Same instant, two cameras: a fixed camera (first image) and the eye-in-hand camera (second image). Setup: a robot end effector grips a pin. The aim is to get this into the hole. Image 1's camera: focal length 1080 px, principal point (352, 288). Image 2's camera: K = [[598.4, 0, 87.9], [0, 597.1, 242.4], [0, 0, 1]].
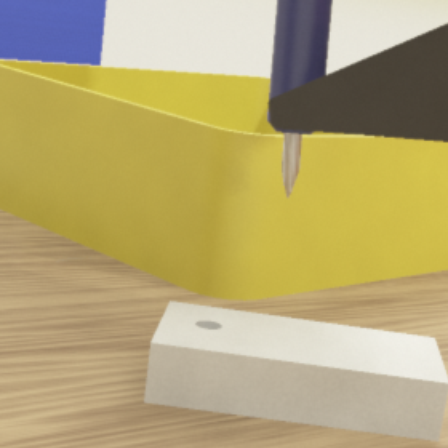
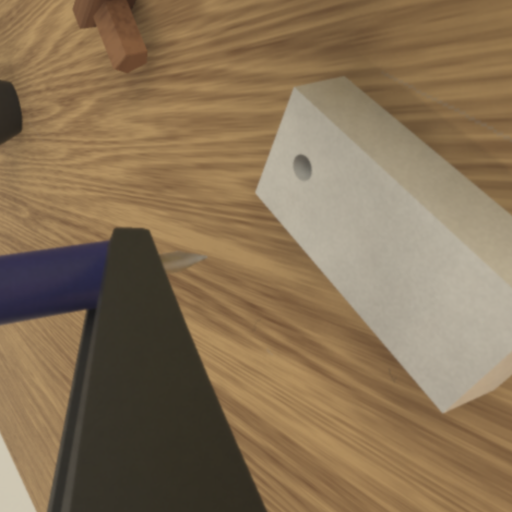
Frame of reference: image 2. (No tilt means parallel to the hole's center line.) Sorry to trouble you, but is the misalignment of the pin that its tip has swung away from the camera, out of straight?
Yes
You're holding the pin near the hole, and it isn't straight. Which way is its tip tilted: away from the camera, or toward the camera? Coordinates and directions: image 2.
away
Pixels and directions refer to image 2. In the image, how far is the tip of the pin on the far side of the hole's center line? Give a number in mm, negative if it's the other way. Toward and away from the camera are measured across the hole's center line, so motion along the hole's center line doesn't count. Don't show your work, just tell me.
-5.9
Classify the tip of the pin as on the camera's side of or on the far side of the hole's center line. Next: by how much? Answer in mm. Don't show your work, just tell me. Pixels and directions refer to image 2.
camera's side, 5.9 mm
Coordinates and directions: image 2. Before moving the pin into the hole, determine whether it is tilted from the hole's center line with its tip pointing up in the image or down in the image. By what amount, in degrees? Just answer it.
down, 7°
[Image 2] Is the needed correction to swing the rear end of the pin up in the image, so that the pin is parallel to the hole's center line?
no
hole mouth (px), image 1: (208, 325)
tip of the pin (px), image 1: (288, 197)
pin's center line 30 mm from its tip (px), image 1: (300, 46)
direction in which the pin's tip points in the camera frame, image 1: [-0.09, 0.99, 0.14]
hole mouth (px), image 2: (302, 167)
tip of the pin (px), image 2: (206, 256)
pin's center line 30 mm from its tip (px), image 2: (49, 282)
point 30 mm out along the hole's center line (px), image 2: (174, 202)
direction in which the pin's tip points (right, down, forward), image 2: [0.93, -0.13, 0.36]
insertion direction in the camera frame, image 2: [0.92, -0.26, 0.30]
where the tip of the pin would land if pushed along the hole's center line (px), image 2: (337, 217)
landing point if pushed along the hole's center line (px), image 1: (268, 336)
